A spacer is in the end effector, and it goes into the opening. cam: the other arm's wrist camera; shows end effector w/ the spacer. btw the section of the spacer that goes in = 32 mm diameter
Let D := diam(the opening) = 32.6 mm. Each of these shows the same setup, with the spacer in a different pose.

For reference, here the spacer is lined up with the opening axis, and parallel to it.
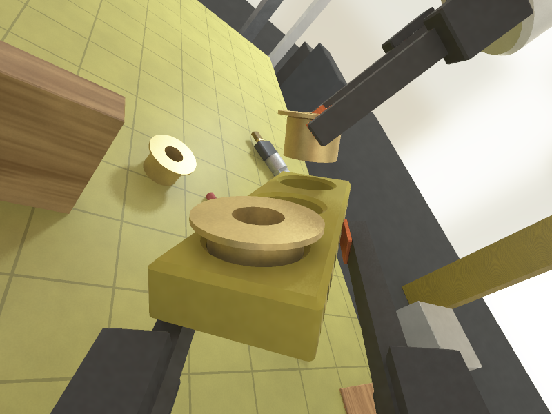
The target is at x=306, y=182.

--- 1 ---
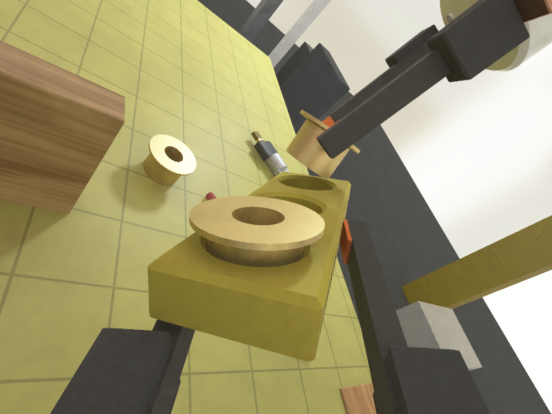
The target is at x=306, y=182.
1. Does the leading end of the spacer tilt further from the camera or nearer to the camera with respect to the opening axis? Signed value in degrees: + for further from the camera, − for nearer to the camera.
-5
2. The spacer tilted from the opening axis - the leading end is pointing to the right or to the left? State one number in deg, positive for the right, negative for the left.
-28
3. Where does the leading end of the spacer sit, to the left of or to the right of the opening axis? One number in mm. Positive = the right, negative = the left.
-1

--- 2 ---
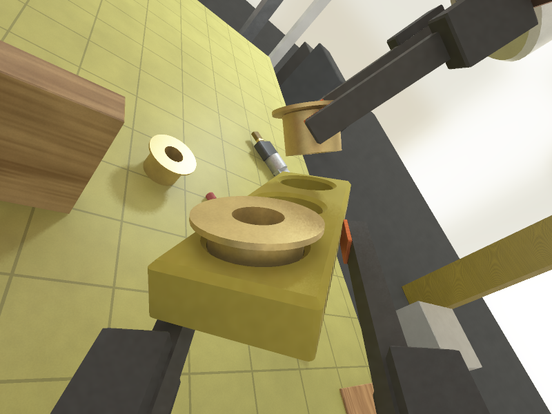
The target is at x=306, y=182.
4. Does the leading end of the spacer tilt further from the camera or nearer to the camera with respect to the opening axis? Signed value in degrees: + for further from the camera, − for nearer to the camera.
-9
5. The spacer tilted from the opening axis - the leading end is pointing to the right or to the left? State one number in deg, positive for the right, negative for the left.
12
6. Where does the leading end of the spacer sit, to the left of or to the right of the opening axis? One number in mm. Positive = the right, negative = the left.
2

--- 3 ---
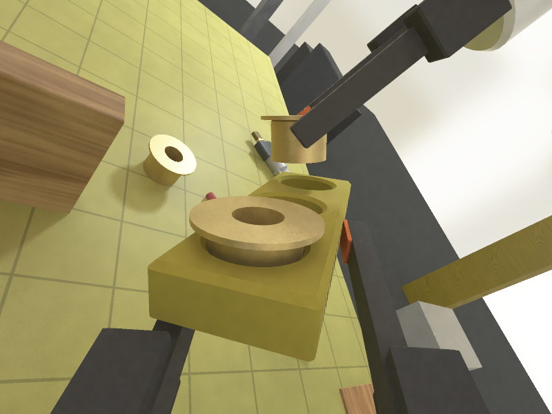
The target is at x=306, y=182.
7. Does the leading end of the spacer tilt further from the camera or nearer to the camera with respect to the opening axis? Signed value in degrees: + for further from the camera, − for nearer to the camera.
-1
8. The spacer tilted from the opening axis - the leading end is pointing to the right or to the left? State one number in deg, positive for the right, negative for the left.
6
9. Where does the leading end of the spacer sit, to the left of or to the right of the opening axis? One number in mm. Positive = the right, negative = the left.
-7

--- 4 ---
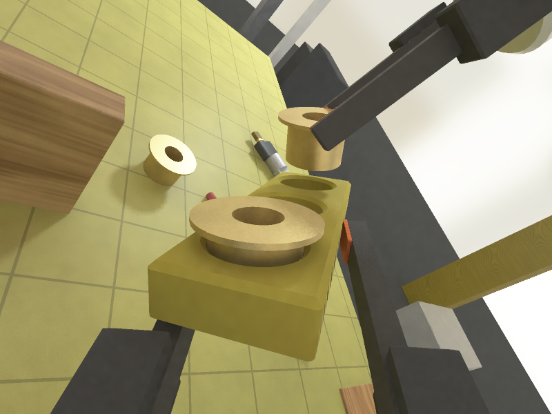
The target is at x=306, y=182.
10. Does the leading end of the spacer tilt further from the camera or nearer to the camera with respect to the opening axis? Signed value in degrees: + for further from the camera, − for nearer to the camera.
13
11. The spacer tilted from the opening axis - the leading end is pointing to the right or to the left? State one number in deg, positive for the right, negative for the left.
1
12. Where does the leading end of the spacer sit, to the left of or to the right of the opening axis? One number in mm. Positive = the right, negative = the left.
2

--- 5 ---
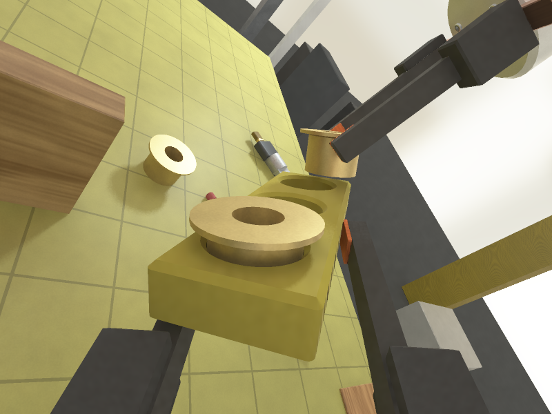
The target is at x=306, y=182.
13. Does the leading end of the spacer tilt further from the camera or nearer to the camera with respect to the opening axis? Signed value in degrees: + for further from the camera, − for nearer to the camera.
-2
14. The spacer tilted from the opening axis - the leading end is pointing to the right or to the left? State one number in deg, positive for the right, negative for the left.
0
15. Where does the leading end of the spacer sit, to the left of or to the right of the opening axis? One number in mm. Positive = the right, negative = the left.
13
